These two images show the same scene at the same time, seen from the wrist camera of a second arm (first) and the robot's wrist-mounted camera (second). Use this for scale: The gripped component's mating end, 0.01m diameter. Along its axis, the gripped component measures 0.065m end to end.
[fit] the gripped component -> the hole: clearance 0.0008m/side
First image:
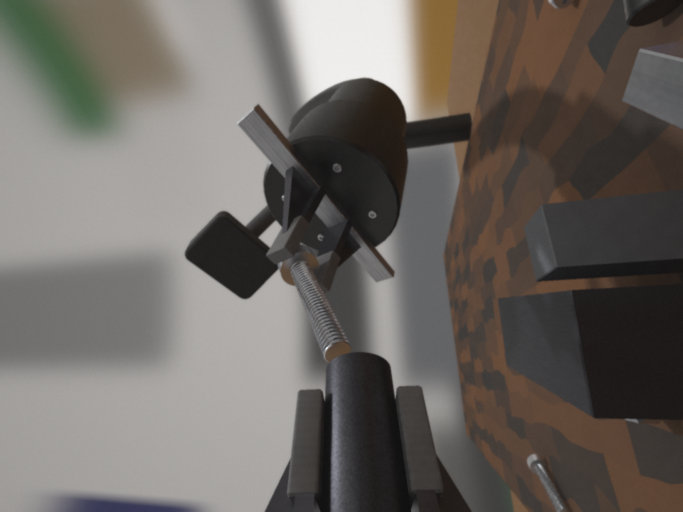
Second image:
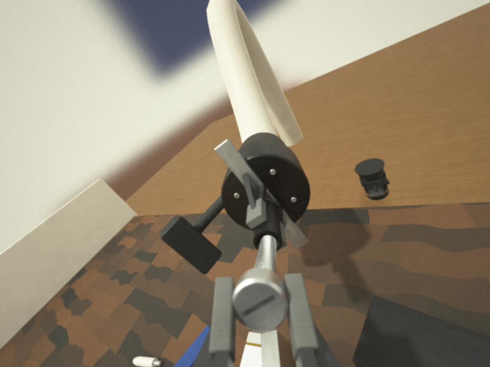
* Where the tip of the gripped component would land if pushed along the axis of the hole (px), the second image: (267, 232)
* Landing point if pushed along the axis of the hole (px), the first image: (337, 379)
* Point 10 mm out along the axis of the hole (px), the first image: (356, 343)
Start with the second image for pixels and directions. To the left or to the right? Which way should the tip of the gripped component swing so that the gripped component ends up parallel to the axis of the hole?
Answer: Left
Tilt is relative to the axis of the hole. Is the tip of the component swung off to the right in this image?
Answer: Yes.
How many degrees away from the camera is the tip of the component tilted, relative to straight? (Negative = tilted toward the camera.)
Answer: 21°
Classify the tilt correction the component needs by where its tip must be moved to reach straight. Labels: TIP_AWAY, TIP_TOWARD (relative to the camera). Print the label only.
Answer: TIP_TOWARD
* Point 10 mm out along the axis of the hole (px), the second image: (268, 252)
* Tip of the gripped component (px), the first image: (337, 353)
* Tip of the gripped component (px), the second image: (268, 242)
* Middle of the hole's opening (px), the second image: (267, 242)
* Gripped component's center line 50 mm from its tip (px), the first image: (303, 275)
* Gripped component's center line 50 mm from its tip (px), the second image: (262, 284)
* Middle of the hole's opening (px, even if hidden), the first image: (358, 371)
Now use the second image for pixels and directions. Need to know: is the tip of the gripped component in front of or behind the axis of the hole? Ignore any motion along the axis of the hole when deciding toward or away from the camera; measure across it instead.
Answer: In front
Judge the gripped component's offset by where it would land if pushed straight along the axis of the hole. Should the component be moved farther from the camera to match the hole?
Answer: Yes
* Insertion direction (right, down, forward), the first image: [0.01, 0.63, -0.78]
